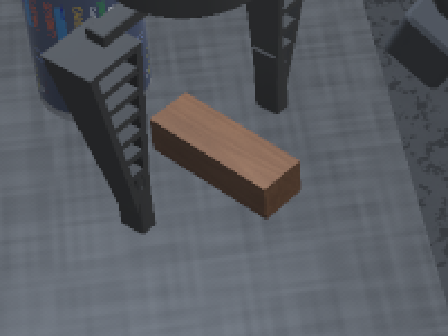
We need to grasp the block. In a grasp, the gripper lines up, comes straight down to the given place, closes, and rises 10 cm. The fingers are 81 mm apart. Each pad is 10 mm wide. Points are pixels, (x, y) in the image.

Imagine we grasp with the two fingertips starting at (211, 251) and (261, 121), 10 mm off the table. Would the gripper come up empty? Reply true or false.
false
